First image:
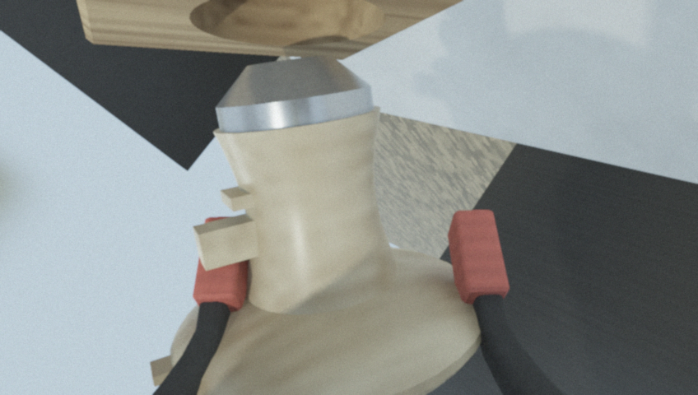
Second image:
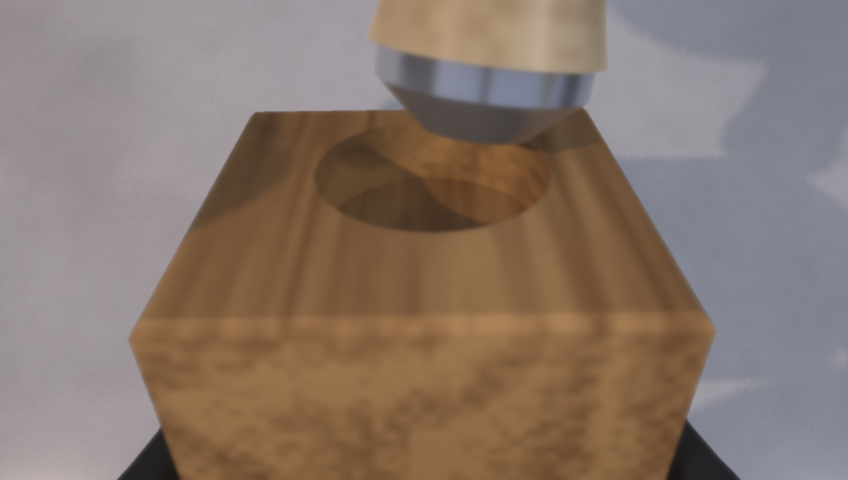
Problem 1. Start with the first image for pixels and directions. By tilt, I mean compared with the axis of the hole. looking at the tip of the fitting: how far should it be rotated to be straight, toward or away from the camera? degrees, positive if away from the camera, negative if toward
+10°
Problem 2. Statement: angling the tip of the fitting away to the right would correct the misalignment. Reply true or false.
true
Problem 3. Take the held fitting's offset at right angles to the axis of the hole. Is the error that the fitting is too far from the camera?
Yes
